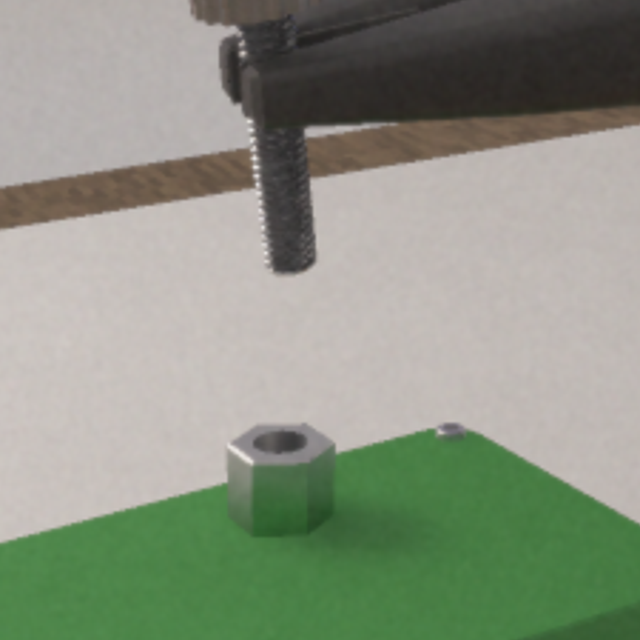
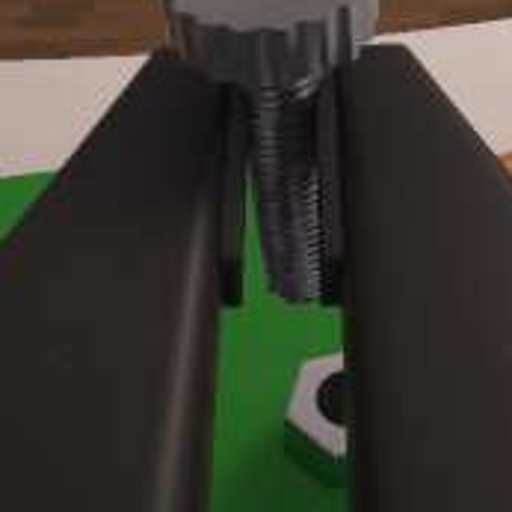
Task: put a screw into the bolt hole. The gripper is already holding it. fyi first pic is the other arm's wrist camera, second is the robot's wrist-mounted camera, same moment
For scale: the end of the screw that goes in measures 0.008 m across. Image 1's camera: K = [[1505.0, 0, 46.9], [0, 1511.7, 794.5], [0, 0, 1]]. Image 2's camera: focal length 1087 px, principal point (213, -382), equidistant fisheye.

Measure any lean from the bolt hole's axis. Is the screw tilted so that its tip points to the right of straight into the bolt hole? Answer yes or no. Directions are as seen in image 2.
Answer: yes

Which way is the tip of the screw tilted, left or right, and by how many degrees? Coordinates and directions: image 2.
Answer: Right, 6 degrees

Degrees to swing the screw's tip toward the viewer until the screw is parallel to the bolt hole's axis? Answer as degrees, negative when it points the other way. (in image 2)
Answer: -7

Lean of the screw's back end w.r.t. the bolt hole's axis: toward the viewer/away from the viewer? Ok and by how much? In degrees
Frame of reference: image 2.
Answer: away, 7 deg
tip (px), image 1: (291, 264)
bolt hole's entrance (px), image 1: (280, 442)
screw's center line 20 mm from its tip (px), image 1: (276, 128)
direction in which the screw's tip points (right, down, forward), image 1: [0.21, 0.72, 0.66]
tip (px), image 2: (300, 279)
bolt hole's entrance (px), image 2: (350, 398)
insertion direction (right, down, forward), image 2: [0.02, 0.92, 0.40]
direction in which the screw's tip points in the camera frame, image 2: [0.11, 0.96, 0.26]
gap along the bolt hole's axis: 3.11 cm
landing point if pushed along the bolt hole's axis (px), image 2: (291, 398)
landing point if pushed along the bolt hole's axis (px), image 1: (290, 460)

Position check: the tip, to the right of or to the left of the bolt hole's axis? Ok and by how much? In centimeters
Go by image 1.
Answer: right, 0.17 cm

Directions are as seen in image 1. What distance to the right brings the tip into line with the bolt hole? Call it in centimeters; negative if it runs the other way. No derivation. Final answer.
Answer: -0.17
